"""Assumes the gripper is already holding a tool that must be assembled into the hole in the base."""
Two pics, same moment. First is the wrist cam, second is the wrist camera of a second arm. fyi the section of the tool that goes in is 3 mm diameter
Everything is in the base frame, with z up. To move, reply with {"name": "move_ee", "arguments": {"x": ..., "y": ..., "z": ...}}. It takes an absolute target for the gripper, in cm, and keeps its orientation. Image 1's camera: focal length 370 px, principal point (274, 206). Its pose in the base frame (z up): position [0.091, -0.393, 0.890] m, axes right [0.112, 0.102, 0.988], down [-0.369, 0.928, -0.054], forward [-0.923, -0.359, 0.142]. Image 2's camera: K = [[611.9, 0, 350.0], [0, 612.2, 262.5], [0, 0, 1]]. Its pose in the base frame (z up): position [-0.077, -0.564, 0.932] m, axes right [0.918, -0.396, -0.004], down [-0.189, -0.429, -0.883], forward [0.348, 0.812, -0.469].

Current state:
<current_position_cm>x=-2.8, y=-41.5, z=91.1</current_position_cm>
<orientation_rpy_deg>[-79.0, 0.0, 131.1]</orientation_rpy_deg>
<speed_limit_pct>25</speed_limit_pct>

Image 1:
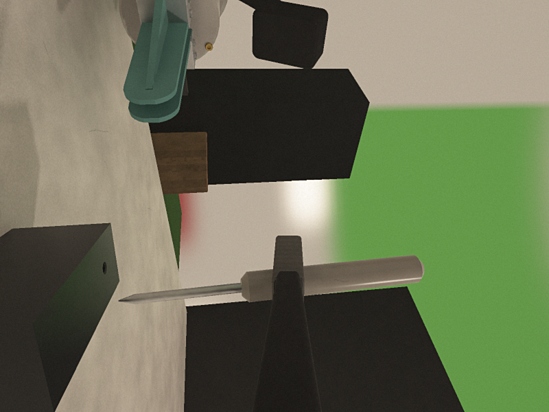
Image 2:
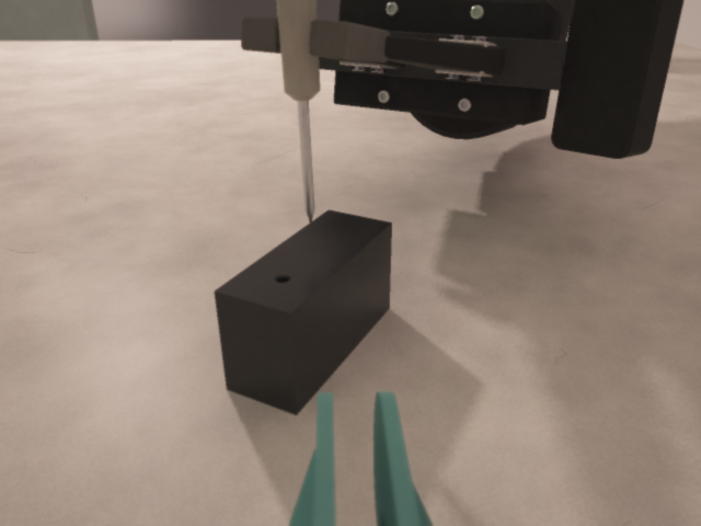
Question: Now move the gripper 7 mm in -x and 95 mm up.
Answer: {"name": "move_ee", "arguments": {"x": -3.5, "y": -41.5, "z": 100.6}}

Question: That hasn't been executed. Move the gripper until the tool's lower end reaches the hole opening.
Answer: {"name": "move_ee", "arguments": {"x": -4.1, "y": -42.8, "z": 90.3}}
